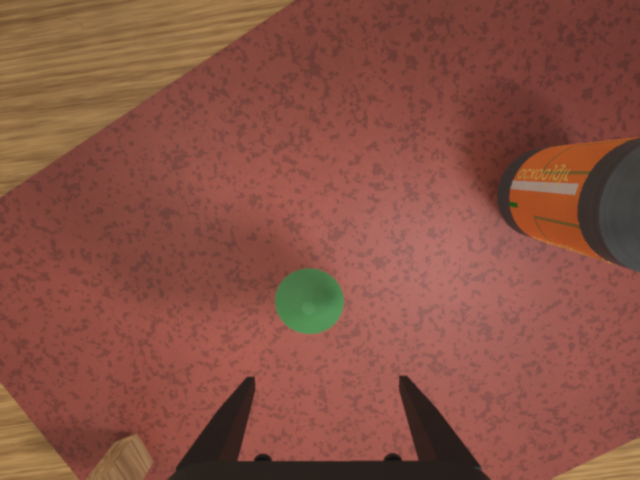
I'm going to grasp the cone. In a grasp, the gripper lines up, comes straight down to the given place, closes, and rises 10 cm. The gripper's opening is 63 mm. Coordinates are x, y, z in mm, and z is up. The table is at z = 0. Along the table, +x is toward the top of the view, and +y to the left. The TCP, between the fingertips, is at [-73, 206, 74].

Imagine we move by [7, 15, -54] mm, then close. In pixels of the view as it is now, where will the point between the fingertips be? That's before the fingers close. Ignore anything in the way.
[299, 319]

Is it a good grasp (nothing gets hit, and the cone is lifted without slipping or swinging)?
No
